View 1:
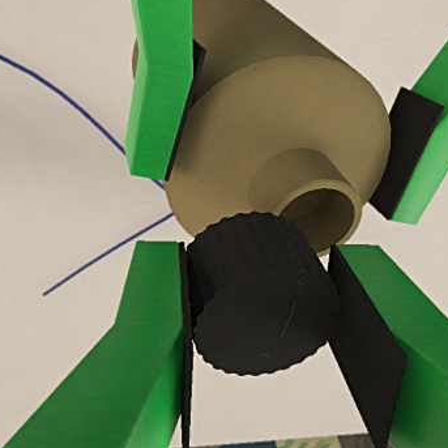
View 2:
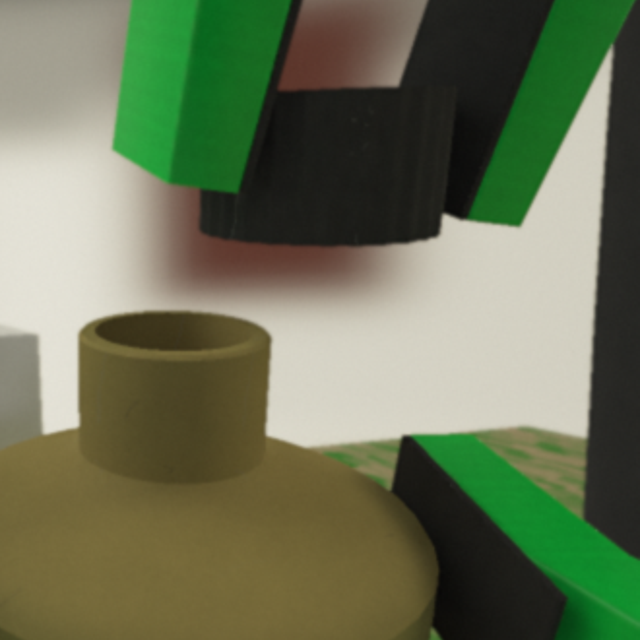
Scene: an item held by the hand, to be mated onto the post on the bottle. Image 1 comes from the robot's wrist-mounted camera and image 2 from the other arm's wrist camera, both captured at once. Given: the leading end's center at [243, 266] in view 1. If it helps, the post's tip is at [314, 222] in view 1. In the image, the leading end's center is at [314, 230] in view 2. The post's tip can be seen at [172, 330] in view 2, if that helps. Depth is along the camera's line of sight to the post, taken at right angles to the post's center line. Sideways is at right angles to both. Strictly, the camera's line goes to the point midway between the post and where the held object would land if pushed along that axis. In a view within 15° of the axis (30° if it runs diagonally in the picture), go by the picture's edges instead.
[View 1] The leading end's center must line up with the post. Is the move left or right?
Right
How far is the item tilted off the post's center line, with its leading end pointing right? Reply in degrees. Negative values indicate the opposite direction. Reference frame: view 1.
0
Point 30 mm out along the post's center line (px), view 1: [386, 331]
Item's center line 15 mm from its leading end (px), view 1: [268, 324]
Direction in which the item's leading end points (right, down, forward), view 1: [-0.13, -0.53, 0.84]
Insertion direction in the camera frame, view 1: [-0.13, -0.53, 0.84]
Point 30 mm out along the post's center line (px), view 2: [180, 43]
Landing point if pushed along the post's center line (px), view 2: [307, 313]
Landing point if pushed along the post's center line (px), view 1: [230, 235]
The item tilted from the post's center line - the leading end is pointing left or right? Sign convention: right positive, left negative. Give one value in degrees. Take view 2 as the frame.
0
